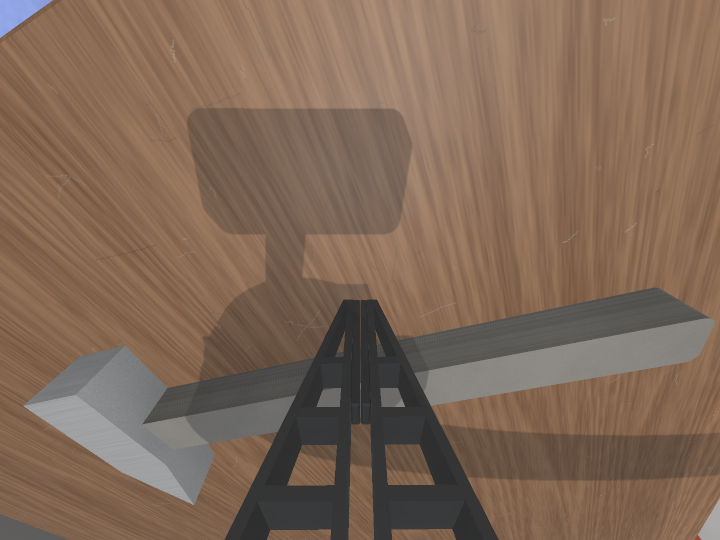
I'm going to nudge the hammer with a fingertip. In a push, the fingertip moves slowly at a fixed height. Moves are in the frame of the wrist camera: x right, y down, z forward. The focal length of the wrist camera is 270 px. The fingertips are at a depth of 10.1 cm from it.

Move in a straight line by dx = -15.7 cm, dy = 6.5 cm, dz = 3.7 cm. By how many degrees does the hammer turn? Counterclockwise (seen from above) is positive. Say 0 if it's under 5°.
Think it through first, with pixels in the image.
The push goes from (360, 308) to (53, 424).
In the image, it goes mostly left.
The center of mass is at (170, 418). Projected to the push's height, it's at (165, 426).
The push's line passes above the center of mass.
Pushing left, above the center of mass, turns it counterclockwise.
Answer: 48
